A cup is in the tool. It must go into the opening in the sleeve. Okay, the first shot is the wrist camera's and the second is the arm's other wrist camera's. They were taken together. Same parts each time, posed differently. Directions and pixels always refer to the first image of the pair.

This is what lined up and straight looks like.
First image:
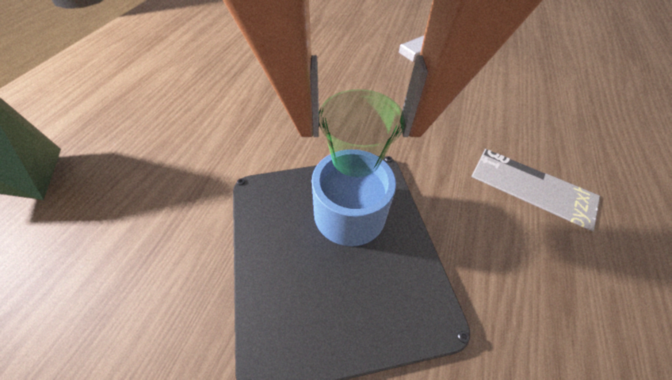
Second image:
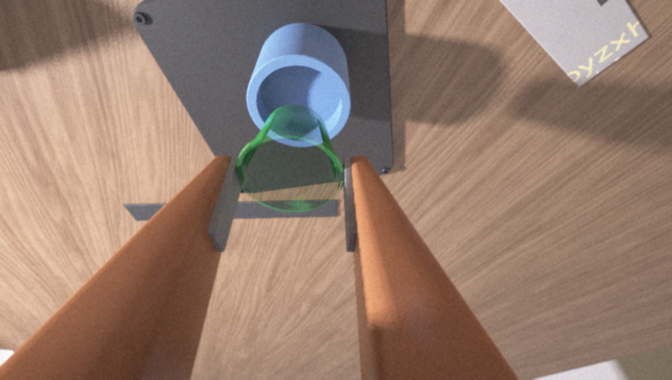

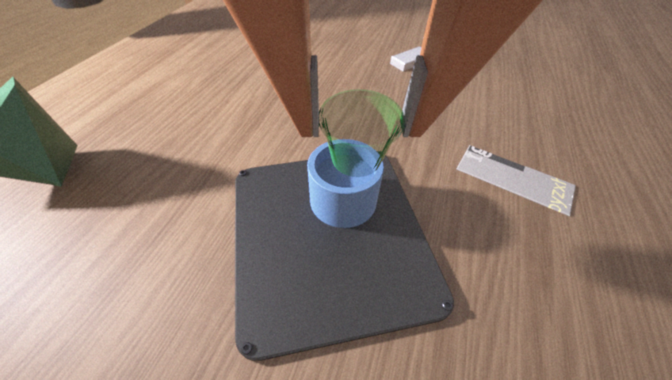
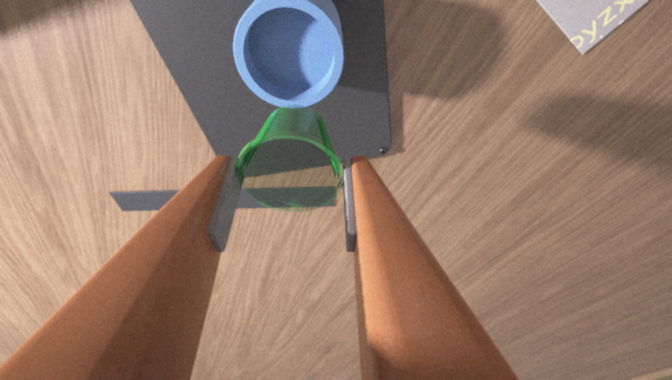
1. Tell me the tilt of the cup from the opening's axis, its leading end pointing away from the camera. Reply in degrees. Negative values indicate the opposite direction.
4
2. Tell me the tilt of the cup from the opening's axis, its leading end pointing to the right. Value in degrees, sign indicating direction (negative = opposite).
-1
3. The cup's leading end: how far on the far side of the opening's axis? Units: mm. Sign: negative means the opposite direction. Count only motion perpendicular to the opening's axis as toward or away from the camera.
-17.6
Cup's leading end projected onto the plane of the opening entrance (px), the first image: (353,189)

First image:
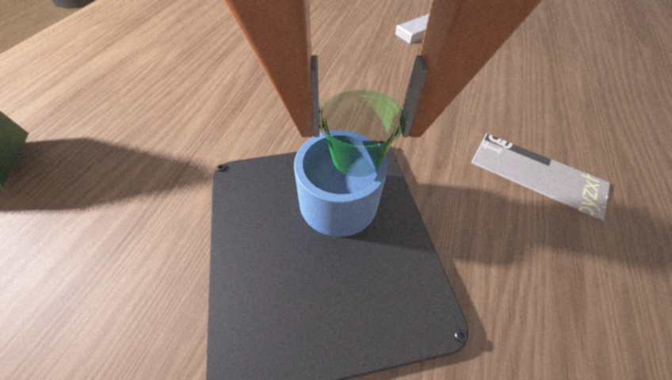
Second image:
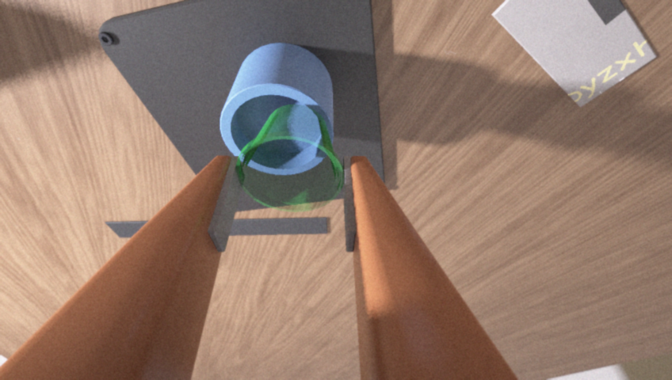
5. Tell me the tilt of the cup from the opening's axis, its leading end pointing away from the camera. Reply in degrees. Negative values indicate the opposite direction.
0
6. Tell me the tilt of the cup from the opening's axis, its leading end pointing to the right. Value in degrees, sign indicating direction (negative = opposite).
1
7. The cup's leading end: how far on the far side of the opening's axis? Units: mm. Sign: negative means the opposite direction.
3.5
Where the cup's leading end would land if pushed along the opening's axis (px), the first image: (357,158)

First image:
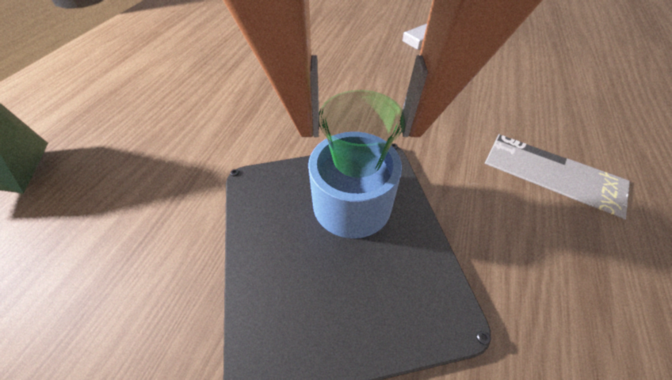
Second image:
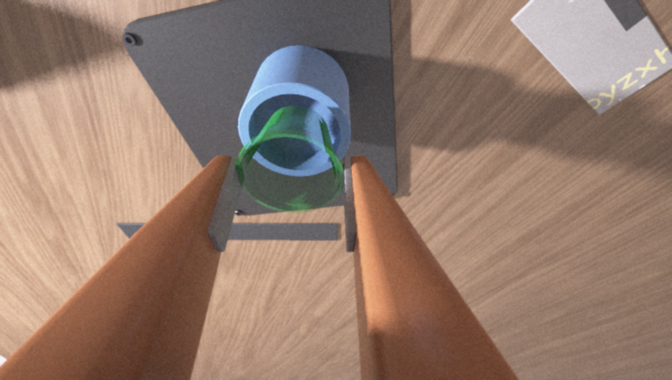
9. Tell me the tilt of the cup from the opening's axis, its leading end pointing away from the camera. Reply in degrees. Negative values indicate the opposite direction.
0
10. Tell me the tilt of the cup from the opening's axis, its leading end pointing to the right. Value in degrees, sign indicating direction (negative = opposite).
0
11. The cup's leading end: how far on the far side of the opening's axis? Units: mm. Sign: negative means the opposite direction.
2.3
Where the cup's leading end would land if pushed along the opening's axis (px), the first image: (357,159)

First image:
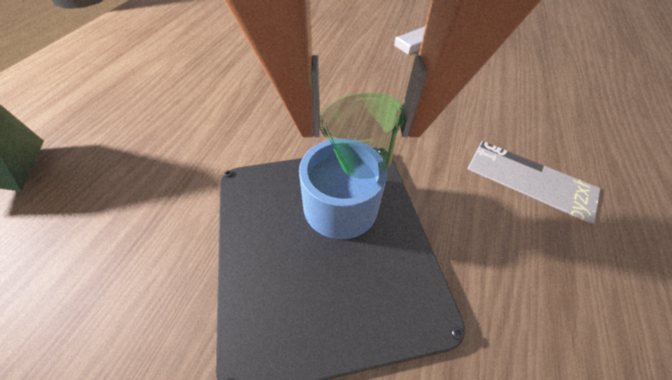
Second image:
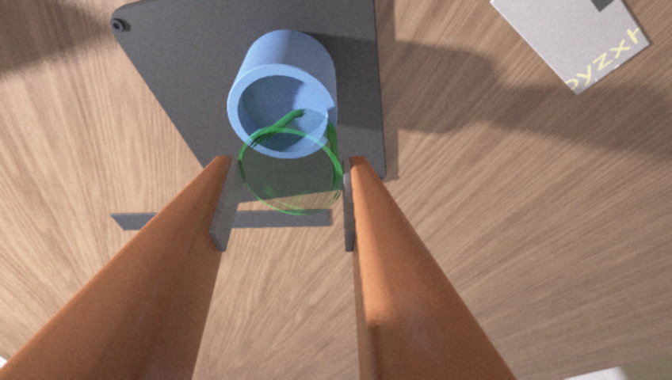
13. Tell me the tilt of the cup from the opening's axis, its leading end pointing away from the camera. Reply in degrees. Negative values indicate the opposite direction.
-5
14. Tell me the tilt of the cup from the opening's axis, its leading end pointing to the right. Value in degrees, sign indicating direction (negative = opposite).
11
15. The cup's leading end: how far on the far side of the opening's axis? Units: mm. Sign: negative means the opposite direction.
-1.2
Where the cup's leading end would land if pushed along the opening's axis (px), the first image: (364,173)

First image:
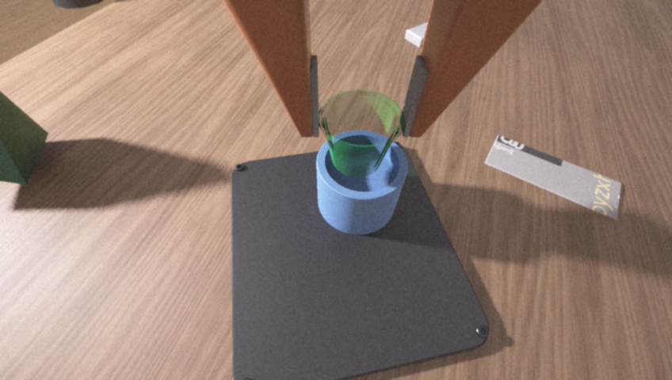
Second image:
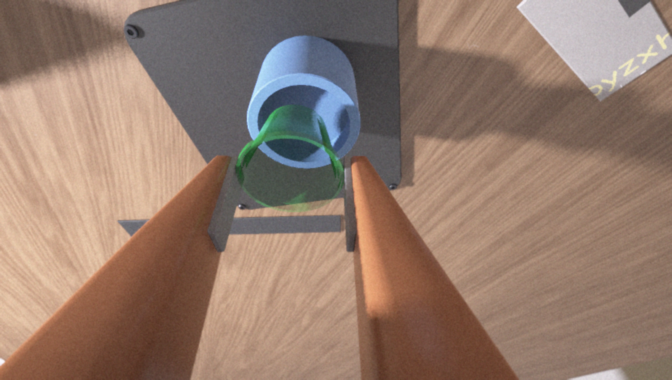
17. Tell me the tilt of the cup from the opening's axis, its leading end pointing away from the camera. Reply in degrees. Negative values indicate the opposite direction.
0
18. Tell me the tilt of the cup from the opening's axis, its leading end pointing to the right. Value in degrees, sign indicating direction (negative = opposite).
0
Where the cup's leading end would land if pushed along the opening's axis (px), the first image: (356,161)
